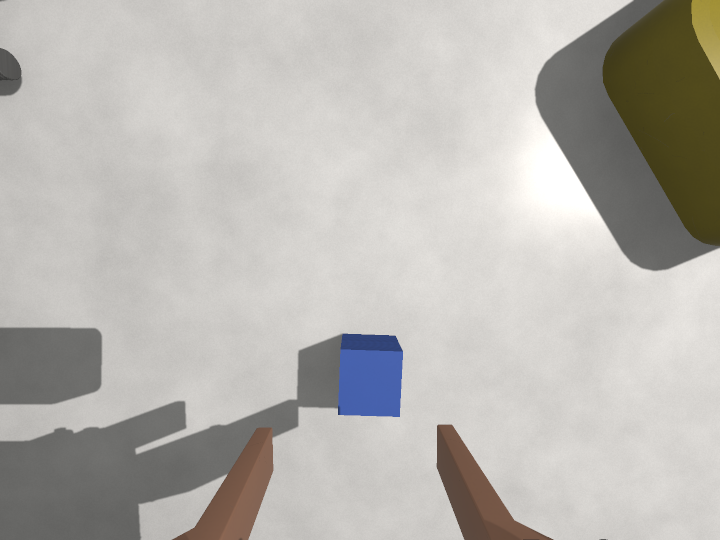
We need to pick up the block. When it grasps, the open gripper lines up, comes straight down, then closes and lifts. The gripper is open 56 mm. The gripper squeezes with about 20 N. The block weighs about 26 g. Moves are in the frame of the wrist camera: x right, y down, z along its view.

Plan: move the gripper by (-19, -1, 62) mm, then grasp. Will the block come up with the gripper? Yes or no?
No

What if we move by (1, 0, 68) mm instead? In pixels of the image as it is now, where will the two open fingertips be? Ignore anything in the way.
(308, 380) and (409, 379)

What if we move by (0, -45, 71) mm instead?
(307, 299) and (406, 298)

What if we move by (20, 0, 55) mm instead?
(340, 389) and (449, 387)
